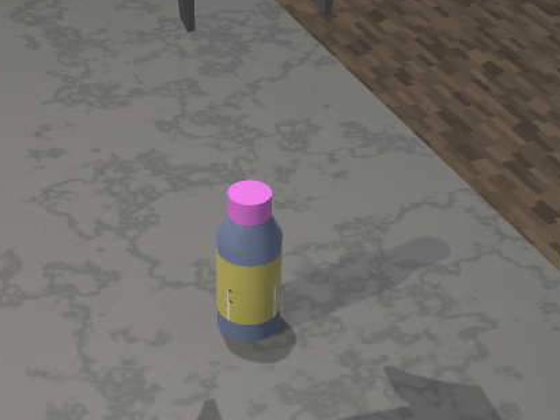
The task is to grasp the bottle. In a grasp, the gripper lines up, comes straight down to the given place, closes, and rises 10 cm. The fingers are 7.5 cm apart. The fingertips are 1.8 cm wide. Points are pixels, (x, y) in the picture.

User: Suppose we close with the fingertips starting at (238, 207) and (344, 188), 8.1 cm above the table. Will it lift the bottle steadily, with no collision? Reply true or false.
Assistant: false
